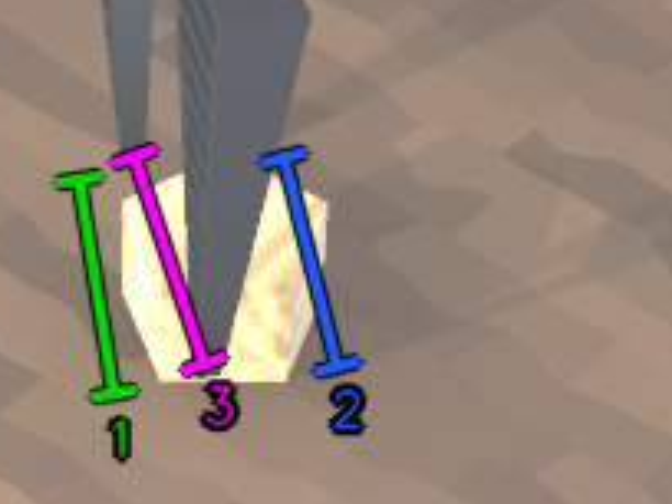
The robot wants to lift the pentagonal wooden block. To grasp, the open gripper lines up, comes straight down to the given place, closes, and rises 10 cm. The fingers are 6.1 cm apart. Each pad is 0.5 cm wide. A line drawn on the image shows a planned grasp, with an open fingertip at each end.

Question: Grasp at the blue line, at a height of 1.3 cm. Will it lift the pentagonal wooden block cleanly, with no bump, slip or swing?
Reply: No.
